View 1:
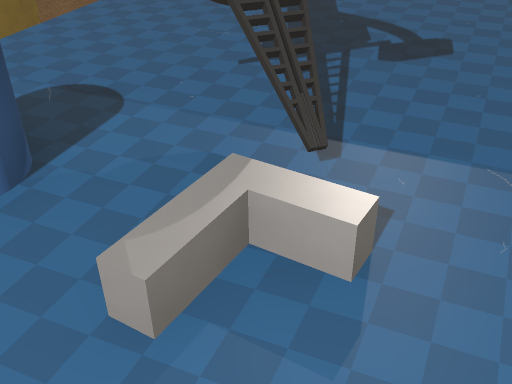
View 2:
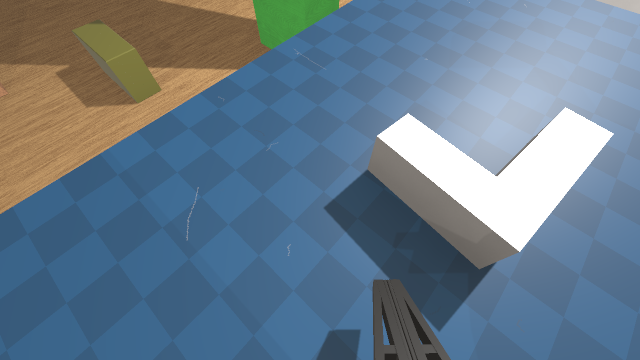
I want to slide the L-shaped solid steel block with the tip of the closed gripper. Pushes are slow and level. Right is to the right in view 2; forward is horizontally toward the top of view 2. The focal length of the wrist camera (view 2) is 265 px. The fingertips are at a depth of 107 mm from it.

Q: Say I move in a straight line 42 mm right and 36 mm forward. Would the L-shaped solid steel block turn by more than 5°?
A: No
